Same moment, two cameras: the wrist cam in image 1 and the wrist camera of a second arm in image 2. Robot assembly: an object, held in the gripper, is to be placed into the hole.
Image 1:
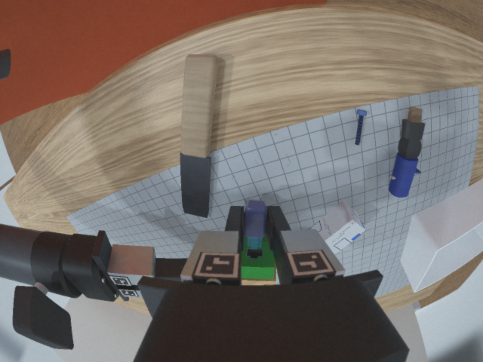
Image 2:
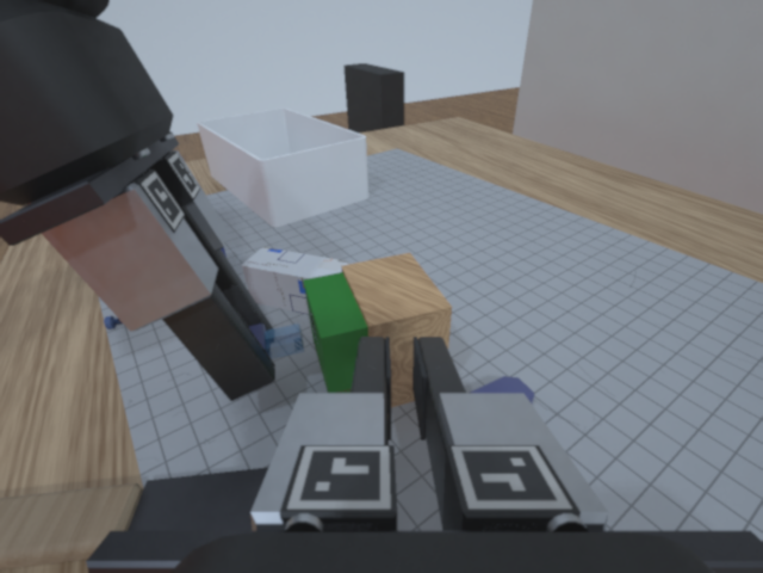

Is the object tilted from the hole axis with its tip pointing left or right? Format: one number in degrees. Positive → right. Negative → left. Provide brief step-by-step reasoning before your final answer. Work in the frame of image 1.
Tip at (254, 244)
30 mm back along its center line: (255, 215)
If it were straight, that would be at (252, 217)
The difference has a component of 3.1 px right
At about 1.39 px/mm, that's 3.1 / 1.39 = 2.2 mm
Its back end leans asin(2.2 / 30) = 4° that way, so its tip points left
Final answer: -4
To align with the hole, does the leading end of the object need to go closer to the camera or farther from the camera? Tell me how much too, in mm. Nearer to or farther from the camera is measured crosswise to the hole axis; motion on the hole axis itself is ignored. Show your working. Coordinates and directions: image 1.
Image 1: tip at (254, 244), hole at (254, 252)
Image 2: tip at (302, 337), hole at (313, 327)
Let g be the gap along the axis, d the offset away from image 1's camera, and s the offset to the right in image 1
s ≈ 0.4 mm
In image 1 it looks 6.6 mm out along the axis: 0.63 g + 0.78 d = 6.6
In image 2 it looks 5.8 mm out along the axis: 1.0 g + 0.03 d + 0.05 s = 5.8
Solving: g = 5.7 mm, d = 3.9 mm
Final answer: closer, 3.9 mm
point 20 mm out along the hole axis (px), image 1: (253, 236)
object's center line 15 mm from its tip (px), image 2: (267, 345)
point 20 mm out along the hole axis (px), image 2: (267, 337)
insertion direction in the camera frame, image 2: [0.95, -0.20, 0.24]
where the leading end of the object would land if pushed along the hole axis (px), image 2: (314, 334)
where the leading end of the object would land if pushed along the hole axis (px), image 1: (254, 248)
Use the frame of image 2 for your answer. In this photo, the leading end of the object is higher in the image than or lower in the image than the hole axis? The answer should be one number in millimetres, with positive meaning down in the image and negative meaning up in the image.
3.1
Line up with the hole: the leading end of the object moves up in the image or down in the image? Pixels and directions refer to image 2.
up
